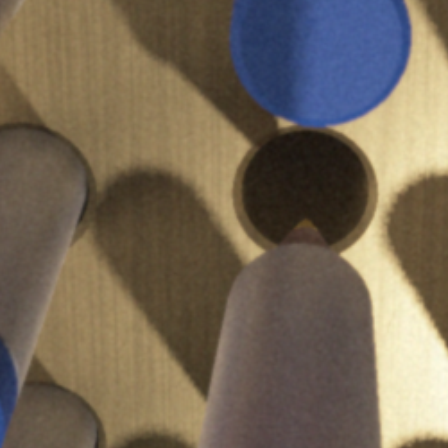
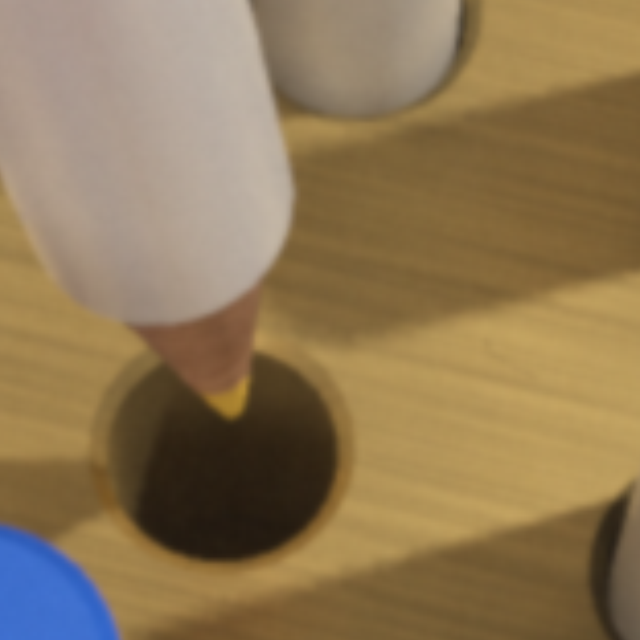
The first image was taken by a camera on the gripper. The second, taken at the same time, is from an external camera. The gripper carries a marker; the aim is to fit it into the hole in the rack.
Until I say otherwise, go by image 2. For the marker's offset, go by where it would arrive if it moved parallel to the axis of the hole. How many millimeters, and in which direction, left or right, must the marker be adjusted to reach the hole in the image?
1.0 mm, left

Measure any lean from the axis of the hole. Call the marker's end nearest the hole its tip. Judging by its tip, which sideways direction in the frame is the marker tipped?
Right

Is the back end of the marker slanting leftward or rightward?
It slants leftward.

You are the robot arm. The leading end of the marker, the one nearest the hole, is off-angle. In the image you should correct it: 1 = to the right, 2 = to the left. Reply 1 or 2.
2
